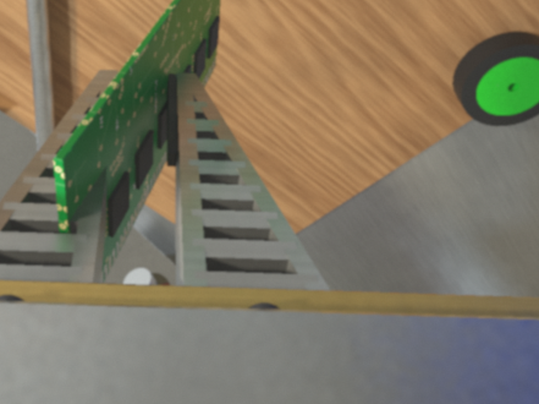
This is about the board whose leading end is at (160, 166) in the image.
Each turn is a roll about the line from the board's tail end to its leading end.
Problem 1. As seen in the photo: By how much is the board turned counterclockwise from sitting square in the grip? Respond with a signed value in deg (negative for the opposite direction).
-19

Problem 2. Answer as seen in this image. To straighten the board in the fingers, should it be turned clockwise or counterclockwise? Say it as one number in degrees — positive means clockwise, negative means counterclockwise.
-19

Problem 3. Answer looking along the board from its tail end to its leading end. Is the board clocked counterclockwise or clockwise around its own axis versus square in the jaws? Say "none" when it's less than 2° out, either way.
clockwise

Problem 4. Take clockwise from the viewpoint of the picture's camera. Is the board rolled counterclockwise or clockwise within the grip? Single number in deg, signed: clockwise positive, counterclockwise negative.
19
